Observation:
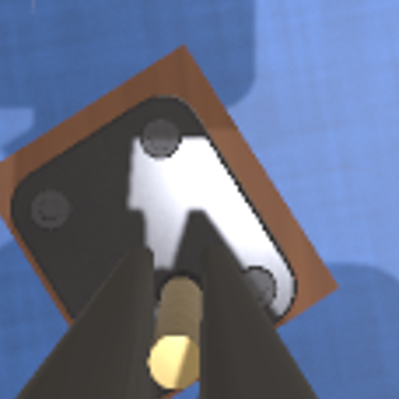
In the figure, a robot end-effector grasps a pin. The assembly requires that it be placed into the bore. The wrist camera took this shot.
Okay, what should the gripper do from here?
It's lined up and straight, so guide it straight in.
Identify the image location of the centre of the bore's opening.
(182, 296)
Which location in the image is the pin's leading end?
(181, 298)
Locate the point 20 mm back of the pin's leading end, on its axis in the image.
(178, 325)
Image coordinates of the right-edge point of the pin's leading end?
(201, 298)
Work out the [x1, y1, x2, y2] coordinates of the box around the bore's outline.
[160, 274, 203, 318]
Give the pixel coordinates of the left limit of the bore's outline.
(160, 296)
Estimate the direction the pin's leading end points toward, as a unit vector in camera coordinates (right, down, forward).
[-0.01, 0.09, 1.00]
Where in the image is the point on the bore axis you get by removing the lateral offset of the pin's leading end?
(181, 299)
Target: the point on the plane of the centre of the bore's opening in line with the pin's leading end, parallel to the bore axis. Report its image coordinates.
(181, 295)
